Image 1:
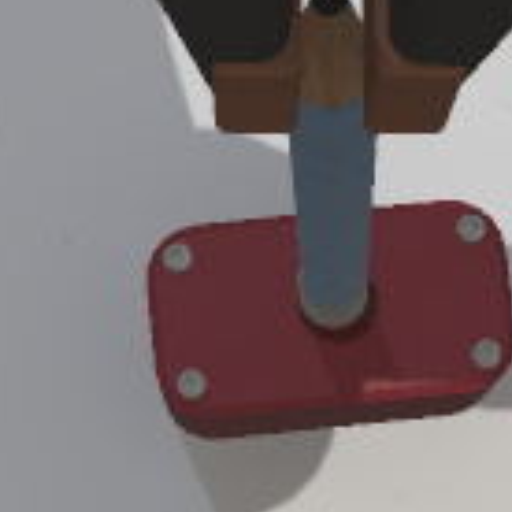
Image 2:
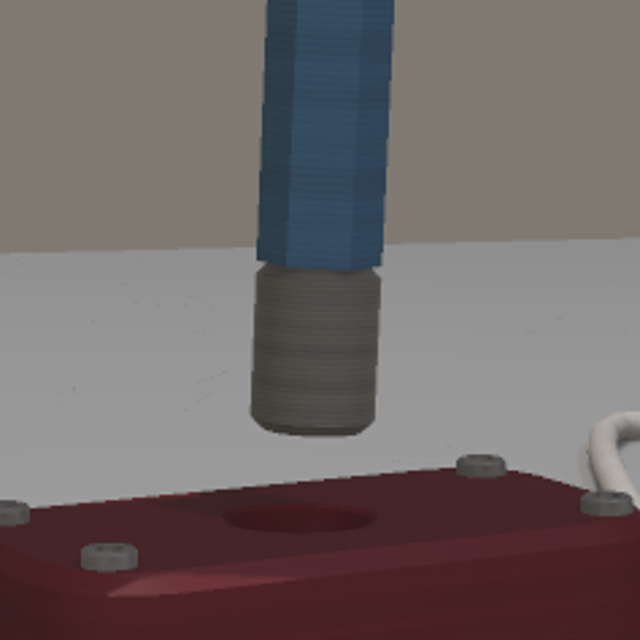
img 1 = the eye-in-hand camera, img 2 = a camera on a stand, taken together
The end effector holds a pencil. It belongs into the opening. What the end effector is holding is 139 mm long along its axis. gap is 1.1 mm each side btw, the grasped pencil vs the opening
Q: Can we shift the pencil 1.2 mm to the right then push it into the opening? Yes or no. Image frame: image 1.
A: No. Tilt the pencil's back end 3 deg to the right, pivoting on its lower end. Then make that move, and push it straight in.
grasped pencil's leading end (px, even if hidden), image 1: (333,295)
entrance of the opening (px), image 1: (338,302)
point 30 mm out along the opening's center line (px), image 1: (348,263)
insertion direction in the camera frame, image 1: [0.00, 0.01, 1.00]
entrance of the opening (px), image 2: (299,517)
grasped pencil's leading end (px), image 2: (311,429)
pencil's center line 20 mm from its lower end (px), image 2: (322,190)
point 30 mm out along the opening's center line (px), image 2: (299,159)
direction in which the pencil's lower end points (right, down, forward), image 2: [-0.05, 0.98, 0.18]
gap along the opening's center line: 7.4 mm
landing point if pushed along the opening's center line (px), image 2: (311,516)
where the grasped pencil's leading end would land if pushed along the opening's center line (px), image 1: (331,304)
